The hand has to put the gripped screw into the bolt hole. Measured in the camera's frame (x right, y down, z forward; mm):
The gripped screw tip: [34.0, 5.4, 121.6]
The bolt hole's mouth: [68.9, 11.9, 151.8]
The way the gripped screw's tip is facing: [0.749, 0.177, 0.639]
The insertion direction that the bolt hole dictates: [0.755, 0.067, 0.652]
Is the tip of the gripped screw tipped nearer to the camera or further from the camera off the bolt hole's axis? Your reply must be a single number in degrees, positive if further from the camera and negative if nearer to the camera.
0

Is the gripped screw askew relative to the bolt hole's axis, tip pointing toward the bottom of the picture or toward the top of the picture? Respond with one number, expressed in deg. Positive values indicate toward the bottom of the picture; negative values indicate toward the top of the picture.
6

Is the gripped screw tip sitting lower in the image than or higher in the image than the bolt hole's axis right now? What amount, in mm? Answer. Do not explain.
3.4 mm higher
